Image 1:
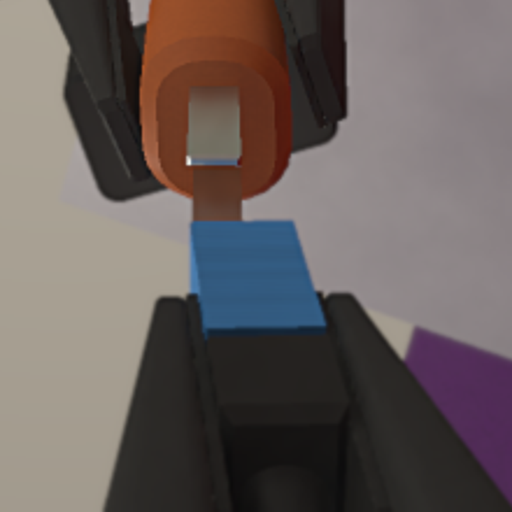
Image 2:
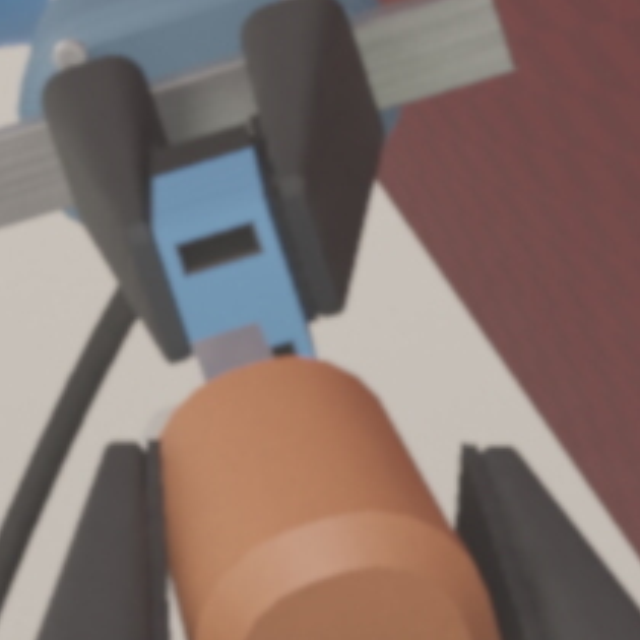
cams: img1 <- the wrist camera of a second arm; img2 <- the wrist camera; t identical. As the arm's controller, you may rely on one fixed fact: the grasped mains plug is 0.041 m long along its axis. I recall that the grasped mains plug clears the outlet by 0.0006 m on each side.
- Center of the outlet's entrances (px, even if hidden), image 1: (240, 296)
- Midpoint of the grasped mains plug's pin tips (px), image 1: (215, 207)
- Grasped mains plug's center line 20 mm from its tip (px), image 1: (215, 111)
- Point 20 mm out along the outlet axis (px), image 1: (218, 190)
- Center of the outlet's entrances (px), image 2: (239, 308)
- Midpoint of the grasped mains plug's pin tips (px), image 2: (244, 400)
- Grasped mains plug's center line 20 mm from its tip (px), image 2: (294, 531)
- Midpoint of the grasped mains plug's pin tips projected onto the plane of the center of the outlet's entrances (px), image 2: (236, 342)
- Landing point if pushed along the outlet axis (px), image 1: (228, 271)

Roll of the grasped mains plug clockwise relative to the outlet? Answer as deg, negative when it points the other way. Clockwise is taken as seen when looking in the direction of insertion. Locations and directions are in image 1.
2

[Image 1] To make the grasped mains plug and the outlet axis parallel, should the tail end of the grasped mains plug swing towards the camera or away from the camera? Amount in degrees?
2 degrees away

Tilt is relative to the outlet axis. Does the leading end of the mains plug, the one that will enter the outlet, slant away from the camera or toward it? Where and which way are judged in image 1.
away

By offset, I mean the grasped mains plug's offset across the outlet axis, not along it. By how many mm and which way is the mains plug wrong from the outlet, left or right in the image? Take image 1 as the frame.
0.7 mm left

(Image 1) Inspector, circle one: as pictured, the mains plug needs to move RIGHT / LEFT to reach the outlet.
Right

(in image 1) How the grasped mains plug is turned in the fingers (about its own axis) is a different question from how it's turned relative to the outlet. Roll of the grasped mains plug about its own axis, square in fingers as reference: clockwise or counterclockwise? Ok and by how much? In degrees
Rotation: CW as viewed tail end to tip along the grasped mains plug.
16 degrees counterclockwise

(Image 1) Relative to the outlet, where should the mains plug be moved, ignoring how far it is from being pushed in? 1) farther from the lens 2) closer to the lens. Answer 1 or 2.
1

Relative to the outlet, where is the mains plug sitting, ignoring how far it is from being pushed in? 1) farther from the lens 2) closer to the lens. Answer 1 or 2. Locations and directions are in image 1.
2

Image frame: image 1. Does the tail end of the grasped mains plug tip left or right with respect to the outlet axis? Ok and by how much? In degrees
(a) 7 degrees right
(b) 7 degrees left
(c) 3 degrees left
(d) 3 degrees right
a
